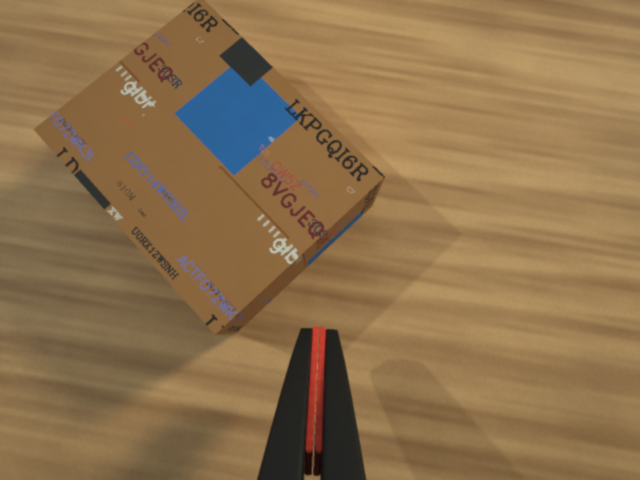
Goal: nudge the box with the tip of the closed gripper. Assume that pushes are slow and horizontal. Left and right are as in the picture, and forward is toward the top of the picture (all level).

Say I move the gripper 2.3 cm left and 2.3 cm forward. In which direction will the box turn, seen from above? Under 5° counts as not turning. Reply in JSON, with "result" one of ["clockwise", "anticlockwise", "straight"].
{"result": "clockwise"}
